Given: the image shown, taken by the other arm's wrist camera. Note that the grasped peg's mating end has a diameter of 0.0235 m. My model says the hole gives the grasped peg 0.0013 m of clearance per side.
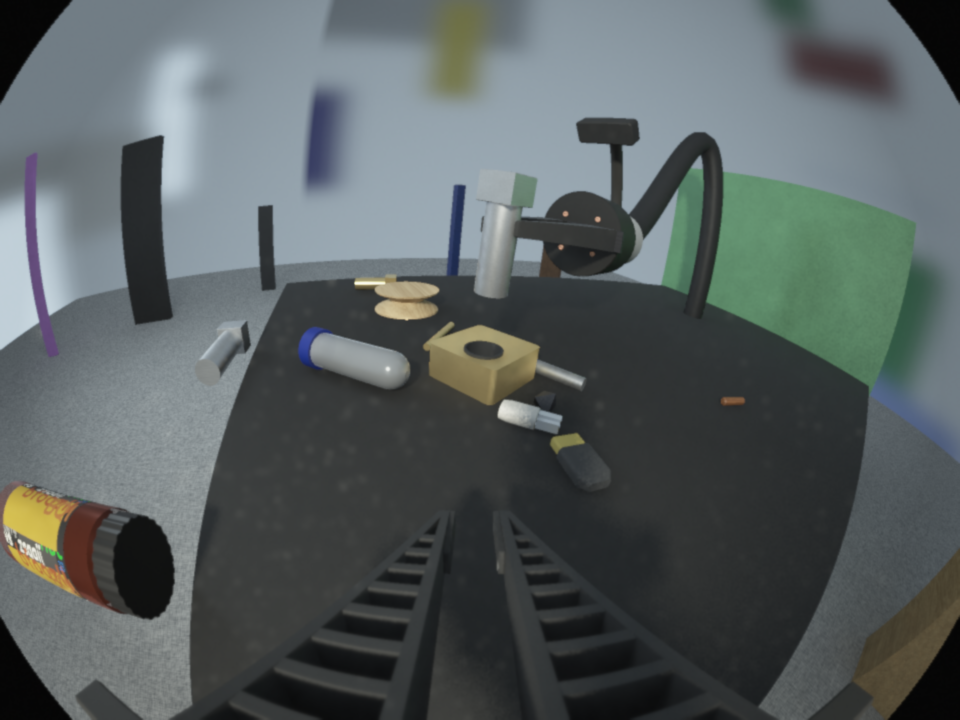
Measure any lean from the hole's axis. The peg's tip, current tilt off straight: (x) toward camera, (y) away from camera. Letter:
y

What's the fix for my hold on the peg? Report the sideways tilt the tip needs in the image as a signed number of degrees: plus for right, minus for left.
2°
